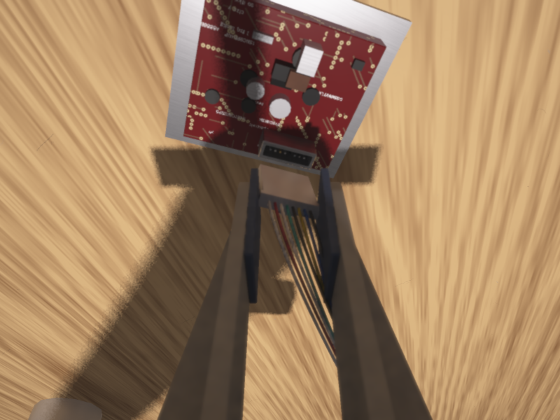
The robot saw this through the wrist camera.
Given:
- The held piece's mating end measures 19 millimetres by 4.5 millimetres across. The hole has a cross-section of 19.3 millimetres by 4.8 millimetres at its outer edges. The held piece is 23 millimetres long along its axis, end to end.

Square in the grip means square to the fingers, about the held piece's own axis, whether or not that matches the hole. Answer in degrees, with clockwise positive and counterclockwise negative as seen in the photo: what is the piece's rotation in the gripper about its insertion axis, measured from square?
+18°
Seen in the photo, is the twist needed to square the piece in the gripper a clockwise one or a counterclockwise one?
It's a counterclockwise twist.
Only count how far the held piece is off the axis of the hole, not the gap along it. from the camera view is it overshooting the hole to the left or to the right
to the left
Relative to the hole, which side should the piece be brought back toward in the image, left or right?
Right
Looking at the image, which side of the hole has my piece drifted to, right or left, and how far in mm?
Left, 2 mm
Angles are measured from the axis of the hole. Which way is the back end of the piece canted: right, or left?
It's canted right.
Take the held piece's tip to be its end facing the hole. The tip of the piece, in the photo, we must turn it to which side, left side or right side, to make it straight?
right
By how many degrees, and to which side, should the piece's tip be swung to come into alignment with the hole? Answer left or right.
5 degrees, right
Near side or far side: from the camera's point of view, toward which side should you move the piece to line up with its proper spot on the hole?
Near side
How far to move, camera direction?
1 mm toward the camera.
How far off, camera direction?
1 mm too far from the camera.
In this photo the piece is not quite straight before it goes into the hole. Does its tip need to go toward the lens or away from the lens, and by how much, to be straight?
Toward the lens, 10°
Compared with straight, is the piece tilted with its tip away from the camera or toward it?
It's tilted with its tip away from the camera.
